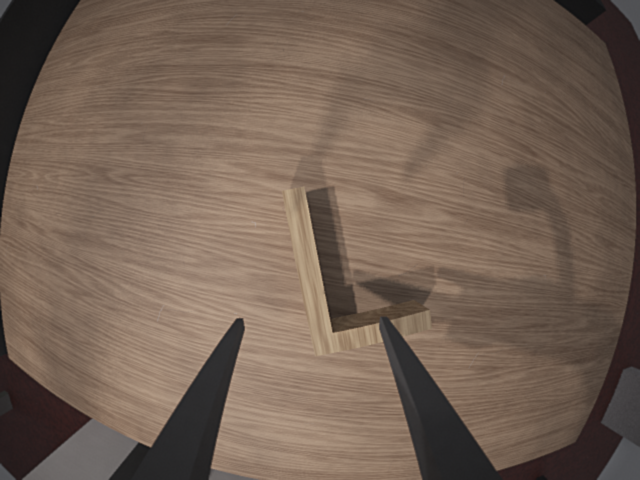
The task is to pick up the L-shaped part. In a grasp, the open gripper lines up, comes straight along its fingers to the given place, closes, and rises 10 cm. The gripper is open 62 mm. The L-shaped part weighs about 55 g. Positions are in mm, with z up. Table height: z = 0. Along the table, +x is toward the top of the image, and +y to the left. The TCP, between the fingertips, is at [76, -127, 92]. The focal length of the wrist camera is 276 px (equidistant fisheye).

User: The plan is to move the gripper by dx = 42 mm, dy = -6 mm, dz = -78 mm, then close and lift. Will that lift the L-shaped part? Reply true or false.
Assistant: true

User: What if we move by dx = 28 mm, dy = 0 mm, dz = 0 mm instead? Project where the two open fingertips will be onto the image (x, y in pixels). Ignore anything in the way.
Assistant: [241, 261] and [381, 260]

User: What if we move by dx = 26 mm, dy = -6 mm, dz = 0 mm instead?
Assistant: [254, 266] and [393, 265]
